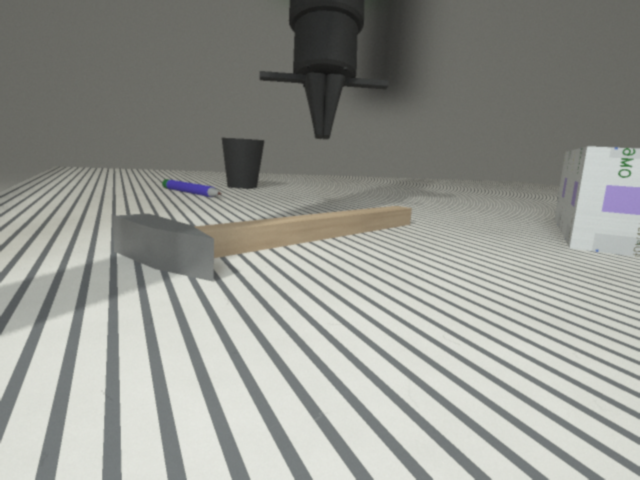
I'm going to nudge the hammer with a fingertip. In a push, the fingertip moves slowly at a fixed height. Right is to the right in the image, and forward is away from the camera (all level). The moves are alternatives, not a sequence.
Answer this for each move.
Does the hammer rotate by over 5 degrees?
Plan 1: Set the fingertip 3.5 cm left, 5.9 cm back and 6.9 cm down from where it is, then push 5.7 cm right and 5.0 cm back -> Yes
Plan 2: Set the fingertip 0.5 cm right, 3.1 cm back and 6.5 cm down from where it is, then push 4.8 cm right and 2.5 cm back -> Yes
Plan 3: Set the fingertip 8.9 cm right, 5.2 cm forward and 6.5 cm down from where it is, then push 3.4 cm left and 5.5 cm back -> No
